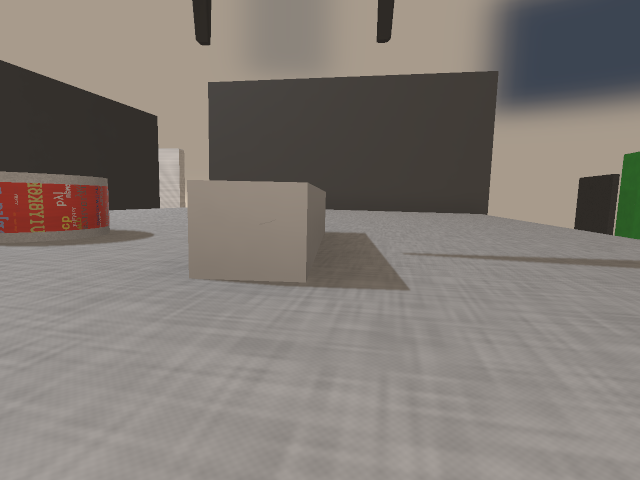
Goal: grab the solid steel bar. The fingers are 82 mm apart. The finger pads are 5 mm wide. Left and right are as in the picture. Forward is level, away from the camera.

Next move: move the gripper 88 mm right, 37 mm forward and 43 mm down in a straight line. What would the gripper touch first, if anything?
Nothing
